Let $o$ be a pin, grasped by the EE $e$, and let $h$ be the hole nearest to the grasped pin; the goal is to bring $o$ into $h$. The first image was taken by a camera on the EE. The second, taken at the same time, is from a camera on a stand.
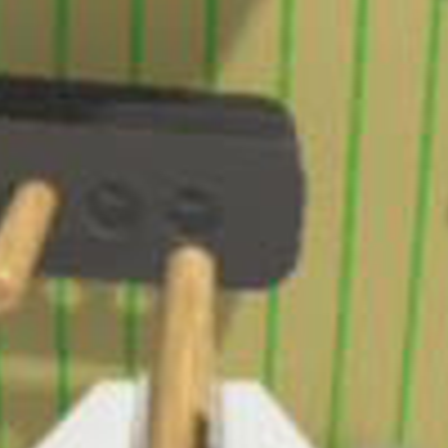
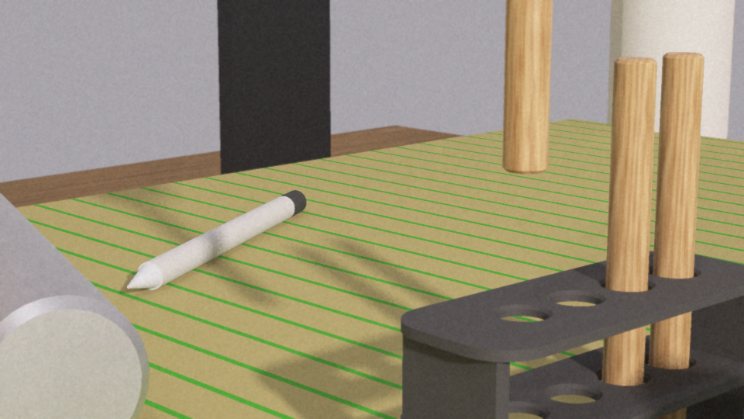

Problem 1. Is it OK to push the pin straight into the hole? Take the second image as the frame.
Yes. It's lined up and straight, so push it straight in.

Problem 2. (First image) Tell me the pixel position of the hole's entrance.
(191, 216)

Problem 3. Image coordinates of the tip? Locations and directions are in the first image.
(189, 268)

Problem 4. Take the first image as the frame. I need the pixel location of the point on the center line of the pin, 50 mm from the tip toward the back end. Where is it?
(180, 425)

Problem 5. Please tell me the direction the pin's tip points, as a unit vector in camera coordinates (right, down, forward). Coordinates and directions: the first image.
[0.00, -0.21, 0.98]

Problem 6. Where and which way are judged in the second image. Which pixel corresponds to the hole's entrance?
(522, 312)

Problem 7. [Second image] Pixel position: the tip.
(524, 170)

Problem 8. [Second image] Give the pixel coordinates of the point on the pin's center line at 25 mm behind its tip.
(528, 14)

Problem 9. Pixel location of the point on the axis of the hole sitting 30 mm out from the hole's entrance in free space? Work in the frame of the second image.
(526, 132)

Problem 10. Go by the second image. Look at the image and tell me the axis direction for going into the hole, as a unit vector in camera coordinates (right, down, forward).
[0.00, 0.98, 0.21]

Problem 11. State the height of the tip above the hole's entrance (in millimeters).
23.9 mm

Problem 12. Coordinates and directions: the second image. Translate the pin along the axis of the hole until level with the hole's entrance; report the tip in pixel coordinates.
(521, 313)

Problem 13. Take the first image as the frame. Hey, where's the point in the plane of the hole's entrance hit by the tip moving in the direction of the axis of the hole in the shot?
(193, 215)
